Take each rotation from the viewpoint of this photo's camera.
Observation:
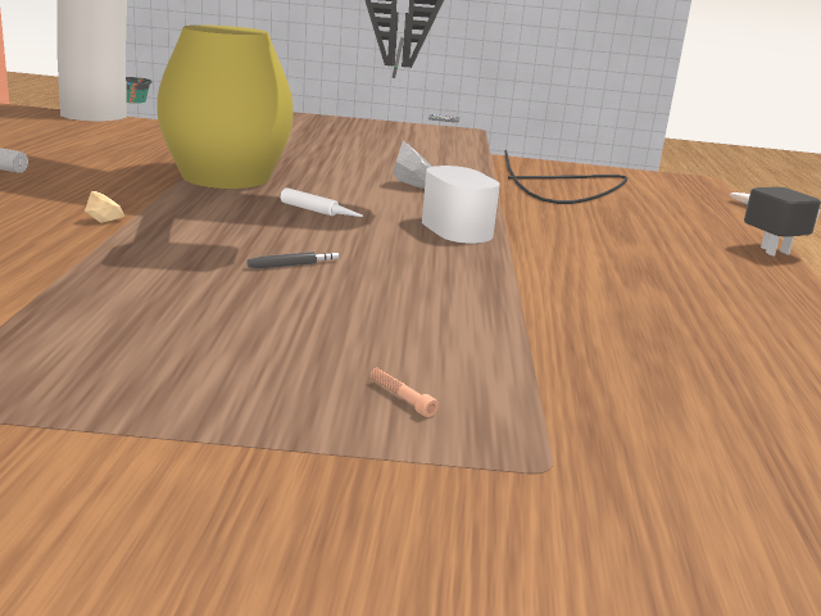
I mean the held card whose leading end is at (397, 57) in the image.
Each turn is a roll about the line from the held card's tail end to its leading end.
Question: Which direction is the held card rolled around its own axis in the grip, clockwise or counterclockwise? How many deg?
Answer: Clockwise, 8 deg
